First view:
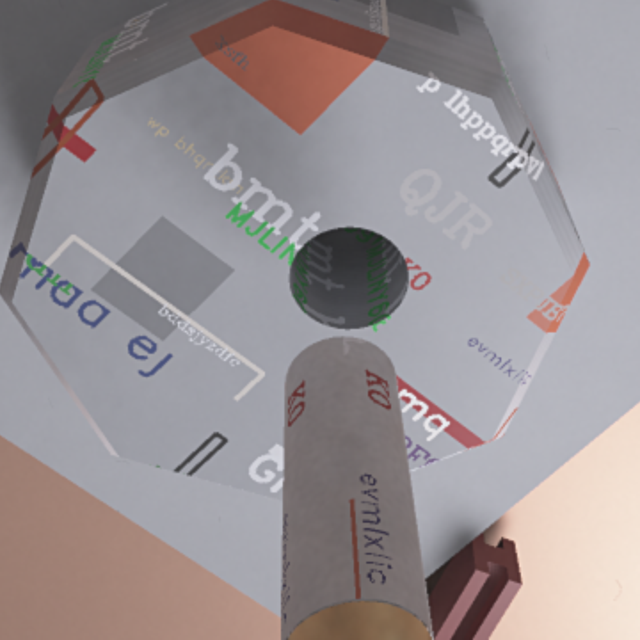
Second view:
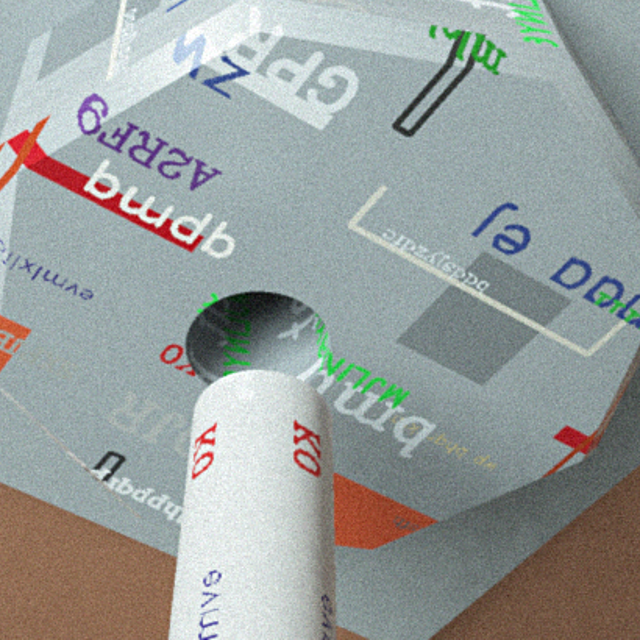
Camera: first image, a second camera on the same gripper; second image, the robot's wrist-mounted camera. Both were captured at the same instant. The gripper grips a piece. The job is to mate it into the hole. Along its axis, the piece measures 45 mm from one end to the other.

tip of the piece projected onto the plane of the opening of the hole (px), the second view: [260, 315]
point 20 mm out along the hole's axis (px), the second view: [261, 546]
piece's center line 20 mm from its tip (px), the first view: [352, 562]
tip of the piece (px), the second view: [262, 416]
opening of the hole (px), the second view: [257, 346]
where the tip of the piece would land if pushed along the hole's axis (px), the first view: [342, 307]
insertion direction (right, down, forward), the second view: [0.00, -0.51, 0.86]

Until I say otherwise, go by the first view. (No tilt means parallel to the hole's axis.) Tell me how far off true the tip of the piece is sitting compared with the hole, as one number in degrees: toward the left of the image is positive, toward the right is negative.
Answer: 3.1°

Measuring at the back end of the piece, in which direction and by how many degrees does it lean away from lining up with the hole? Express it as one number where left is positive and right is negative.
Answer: -3.1°
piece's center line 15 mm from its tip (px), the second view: [254, 593]
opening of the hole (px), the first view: [349, 279]

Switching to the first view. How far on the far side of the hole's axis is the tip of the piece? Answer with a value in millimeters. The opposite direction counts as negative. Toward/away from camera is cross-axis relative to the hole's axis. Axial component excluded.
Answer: 3
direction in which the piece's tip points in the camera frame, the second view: [0.06, -0.52, 0.85]
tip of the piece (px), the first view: [340, 380]

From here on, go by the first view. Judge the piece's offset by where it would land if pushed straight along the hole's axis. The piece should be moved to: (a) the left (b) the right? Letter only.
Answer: b
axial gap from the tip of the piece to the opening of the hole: 11 mm
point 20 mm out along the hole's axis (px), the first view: [347, 418]

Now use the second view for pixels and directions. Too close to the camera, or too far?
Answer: Too close.
